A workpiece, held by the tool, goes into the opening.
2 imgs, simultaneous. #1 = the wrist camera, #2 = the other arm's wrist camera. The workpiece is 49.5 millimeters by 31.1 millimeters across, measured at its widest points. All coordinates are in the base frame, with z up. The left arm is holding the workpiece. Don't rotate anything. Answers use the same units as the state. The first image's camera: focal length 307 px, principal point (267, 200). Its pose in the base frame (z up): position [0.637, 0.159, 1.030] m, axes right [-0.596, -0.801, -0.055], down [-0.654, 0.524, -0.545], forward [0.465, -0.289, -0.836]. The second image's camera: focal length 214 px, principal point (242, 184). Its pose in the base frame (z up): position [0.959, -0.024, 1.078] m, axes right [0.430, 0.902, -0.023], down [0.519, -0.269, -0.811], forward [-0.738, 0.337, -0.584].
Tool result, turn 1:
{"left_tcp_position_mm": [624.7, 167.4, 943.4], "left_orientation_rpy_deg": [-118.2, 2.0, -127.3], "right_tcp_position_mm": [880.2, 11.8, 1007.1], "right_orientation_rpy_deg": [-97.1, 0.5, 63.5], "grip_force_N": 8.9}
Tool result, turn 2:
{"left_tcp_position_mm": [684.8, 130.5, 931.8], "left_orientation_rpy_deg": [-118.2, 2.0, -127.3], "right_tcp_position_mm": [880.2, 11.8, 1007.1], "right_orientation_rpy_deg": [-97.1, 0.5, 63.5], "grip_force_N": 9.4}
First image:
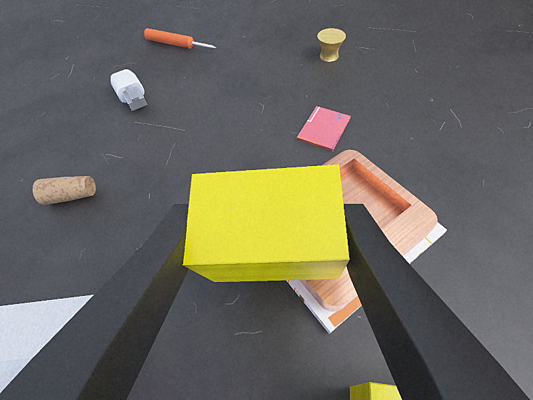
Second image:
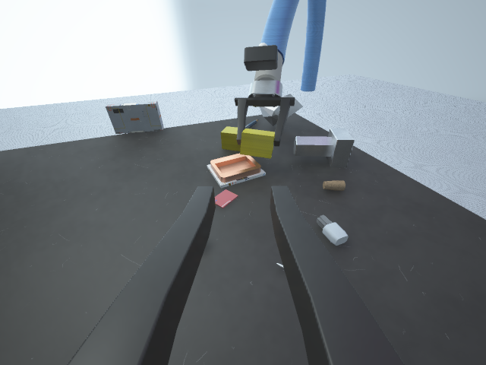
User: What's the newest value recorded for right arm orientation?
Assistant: [-97.1, 0.5, 63.5]

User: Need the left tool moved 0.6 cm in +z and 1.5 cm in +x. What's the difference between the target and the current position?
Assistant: [15.0, 0.0, 6.0]
